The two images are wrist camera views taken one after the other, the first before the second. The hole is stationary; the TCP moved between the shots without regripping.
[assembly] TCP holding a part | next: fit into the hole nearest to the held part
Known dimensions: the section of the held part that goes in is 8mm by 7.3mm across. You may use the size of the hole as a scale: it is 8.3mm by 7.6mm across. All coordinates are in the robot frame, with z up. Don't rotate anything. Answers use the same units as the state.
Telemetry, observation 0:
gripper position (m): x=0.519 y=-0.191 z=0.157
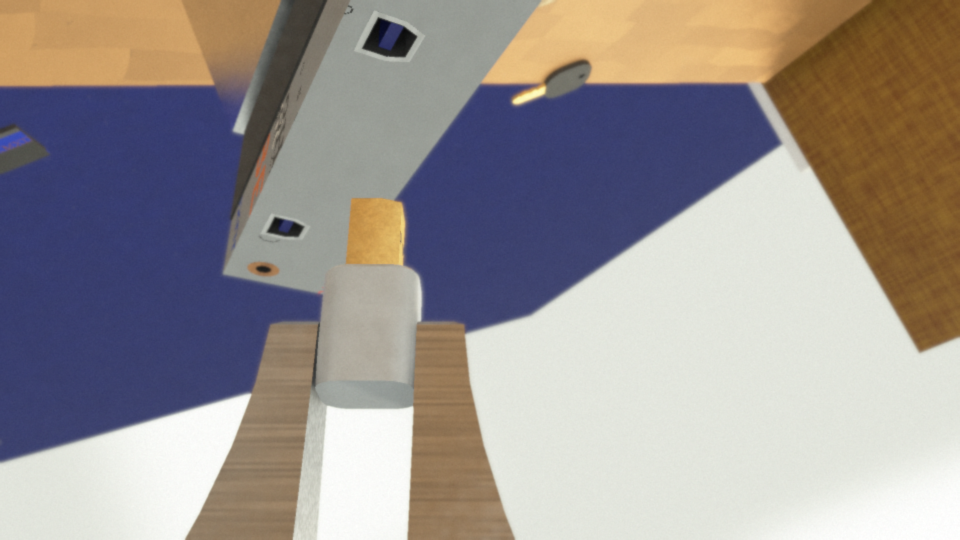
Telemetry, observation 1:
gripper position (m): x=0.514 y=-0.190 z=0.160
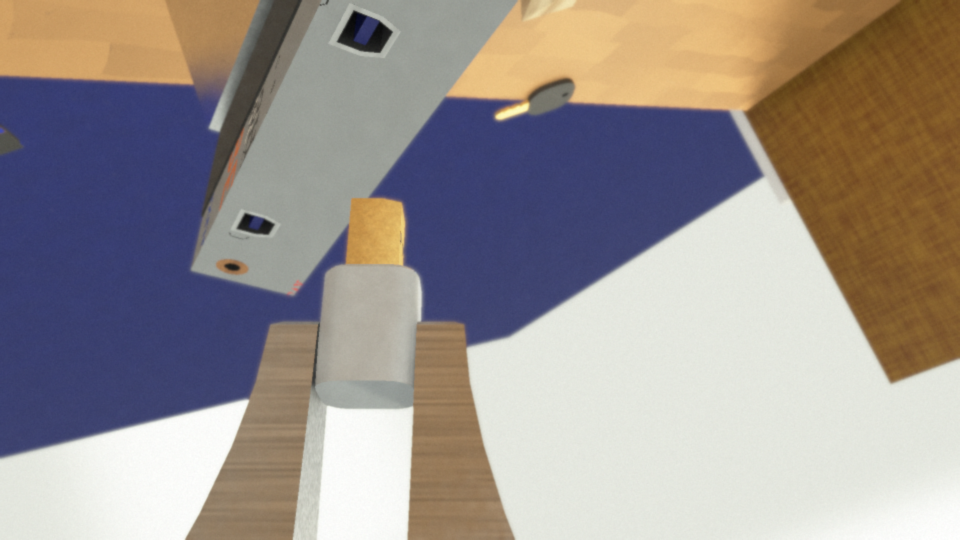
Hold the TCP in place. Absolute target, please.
x=0.514 y=-0.190 z=0.160
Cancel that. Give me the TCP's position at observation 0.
x=0.519 y=-0.191 z=0.157
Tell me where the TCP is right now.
x=0.514 y=-0.190 z=0.160
